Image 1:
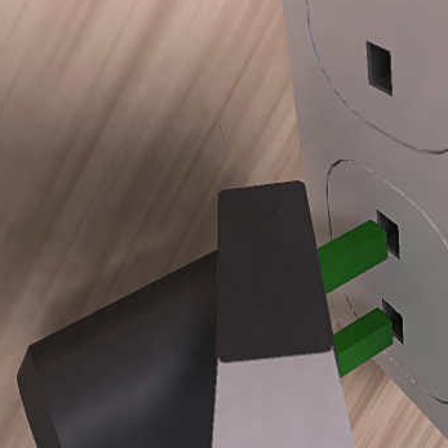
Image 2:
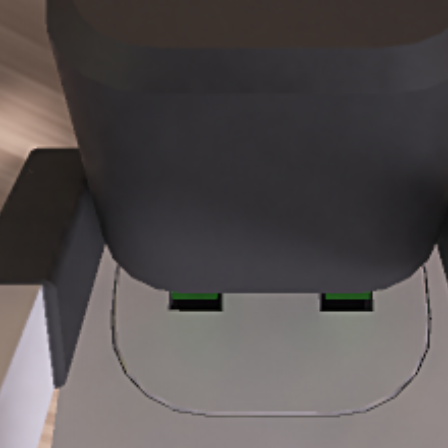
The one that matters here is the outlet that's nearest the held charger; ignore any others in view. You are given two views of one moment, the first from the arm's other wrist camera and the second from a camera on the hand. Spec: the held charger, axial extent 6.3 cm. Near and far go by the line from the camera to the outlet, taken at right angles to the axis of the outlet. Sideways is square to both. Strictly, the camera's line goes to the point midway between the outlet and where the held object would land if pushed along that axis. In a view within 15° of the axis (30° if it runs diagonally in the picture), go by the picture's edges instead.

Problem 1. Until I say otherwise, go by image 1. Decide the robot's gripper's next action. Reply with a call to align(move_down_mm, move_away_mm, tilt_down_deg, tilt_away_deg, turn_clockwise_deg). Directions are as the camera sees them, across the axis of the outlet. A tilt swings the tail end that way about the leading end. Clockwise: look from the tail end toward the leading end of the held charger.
align(0.1, -0.1, 0, 0, 0)
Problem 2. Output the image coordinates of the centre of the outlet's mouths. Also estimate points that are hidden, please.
(390, 279)
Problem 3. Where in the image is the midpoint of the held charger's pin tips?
(384, 282)
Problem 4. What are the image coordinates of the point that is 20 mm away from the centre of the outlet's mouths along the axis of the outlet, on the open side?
(301, 332)
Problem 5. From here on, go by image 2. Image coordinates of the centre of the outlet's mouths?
(271, 294)
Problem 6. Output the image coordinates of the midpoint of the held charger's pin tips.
(270, 288)
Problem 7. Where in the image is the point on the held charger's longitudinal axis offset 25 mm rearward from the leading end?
(270, 195)
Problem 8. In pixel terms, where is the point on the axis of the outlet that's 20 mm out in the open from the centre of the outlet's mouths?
(272, 222)
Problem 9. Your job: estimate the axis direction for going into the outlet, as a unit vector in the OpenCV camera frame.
[-0.01, 0.58, 0.81]
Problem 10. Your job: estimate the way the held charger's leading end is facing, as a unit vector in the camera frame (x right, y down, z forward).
[0.00, 0.58, 0.81]
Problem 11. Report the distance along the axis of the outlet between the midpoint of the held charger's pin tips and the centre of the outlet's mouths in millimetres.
1.4 mm
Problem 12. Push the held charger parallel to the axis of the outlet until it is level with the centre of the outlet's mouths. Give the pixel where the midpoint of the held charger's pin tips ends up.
(270, 293)
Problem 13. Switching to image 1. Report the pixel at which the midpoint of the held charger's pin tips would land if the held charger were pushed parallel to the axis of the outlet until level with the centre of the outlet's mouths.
(390, 279)
